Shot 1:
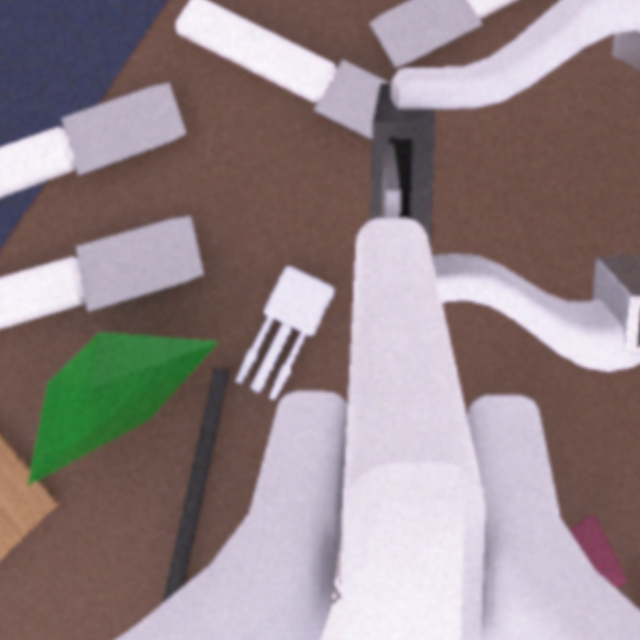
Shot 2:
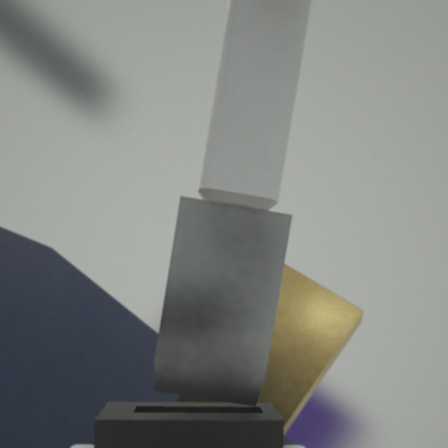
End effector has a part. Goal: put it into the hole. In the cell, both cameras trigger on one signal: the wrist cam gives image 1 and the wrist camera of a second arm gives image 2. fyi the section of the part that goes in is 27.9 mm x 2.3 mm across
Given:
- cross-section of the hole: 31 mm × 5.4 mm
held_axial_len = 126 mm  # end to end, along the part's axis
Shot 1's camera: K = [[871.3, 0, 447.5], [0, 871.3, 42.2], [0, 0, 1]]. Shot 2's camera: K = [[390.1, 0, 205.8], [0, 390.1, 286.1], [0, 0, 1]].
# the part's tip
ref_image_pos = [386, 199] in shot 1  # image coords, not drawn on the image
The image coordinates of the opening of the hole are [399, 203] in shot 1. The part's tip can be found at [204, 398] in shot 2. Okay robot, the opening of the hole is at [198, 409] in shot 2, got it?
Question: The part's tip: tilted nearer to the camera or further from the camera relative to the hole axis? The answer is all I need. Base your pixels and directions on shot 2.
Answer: further
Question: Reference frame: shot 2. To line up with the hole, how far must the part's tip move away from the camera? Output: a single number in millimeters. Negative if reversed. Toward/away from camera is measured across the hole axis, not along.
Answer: -3.0
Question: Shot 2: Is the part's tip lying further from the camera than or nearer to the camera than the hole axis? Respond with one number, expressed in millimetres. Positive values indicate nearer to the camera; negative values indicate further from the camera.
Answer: -3.0
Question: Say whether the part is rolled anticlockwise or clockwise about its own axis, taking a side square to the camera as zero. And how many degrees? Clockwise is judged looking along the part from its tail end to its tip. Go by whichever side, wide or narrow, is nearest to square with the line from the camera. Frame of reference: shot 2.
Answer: anticlockwise, 5°
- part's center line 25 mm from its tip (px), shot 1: [388, 231]
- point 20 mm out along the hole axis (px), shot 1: [396, 241]
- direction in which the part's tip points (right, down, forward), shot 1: [-0.09, -0.07, 0.99]
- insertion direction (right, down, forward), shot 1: [-0.02, -0.21, 0.98]
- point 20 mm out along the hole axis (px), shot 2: [200, 327]
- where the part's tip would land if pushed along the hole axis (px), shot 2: [204, 406]
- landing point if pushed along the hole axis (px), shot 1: [386, 196]
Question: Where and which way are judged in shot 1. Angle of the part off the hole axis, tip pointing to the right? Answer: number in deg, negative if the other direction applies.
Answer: -3
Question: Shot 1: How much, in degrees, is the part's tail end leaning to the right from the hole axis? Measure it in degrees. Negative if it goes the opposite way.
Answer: +3
